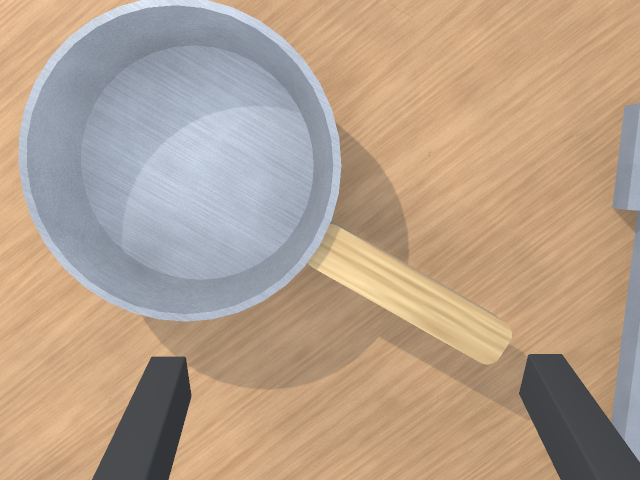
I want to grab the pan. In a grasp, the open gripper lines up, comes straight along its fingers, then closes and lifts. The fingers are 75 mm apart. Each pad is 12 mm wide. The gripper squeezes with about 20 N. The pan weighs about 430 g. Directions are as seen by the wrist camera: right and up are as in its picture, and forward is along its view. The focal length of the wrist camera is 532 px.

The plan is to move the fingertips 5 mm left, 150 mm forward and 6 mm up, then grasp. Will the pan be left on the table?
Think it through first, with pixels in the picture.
Open fingertips: (252, 289) and (401, 288)
Their height above the table: 8 mm
Way in: a finger hits the pan at (426, 331).
Answer: Yes.

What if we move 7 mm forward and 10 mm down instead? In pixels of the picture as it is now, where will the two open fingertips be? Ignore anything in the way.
(197, 411) and (514, 408)

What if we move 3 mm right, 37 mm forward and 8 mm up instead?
(230, 318) and (484, 317)

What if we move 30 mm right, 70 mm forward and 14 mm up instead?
(322, 288) and (532, 286)

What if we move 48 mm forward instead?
(226, 338) and (465, 336)

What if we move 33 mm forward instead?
(217, 347) and (479, 345)

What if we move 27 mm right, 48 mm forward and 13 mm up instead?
(314, 298) and (551, 296)

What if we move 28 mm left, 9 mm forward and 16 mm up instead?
(83, 299) and (394, 297)
